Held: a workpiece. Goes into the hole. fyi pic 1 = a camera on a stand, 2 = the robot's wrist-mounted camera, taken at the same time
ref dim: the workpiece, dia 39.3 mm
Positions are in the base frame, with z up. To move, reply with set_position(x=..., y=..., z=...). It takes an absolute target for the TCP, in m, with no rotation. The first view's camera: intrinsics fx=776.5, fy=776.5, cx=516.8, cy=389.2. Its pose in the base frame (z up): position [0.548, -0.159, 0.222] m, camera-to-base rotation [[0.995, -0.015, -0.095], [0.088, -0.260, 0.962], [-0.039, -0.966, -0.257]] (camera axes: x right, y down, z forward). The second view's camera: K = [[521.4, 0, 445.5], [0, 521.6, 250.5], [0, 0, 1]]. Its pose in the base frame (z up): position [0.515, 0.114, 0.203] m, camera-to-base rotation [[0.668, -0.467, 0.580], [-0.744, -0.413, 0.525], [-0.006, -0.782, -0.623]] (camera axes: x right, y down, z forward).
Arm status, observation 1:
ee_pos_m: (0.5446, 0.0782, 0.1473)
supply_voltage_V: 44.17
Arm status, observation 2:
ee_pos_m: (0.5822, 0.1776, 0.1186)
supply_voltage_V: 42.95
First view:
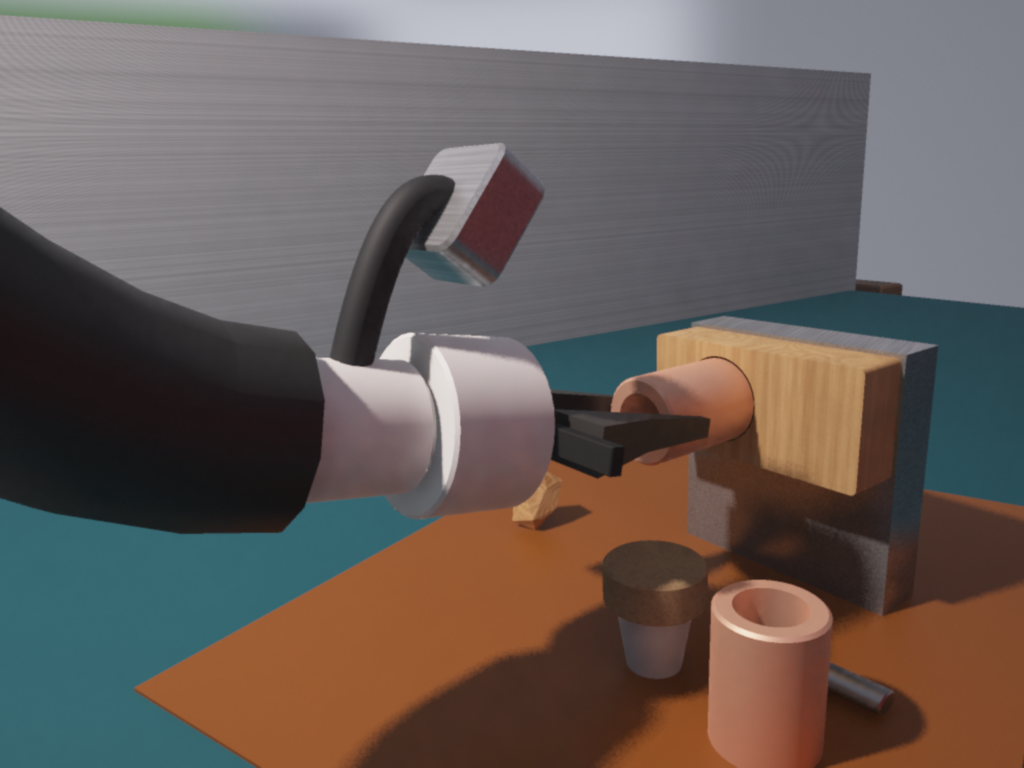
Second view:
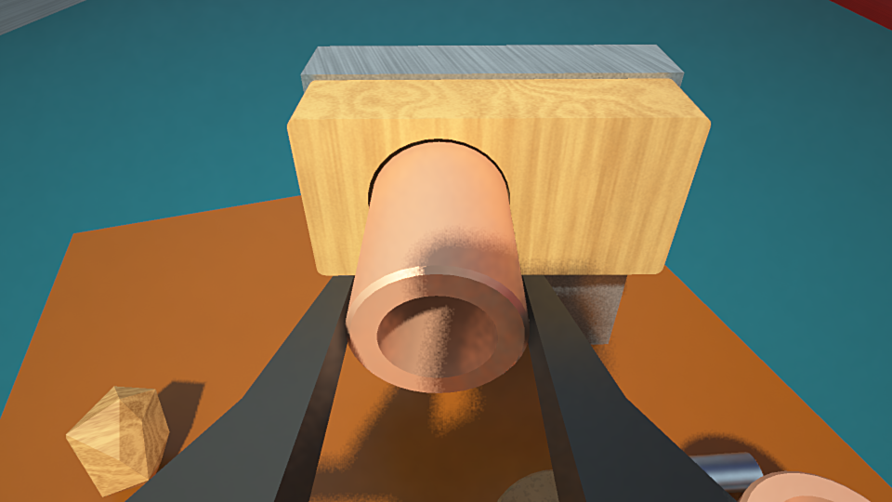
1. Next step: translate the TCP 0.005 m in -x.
set_position(x=0.5772, y=0.1776, z=0.1186)
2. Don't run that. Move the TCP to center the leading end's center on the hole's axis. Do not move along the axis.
set_position(x=0.5820, y=0.1778, z=0.1186)
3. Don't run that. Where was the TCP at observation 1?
(0.5446, 0.0782, 0.1473)
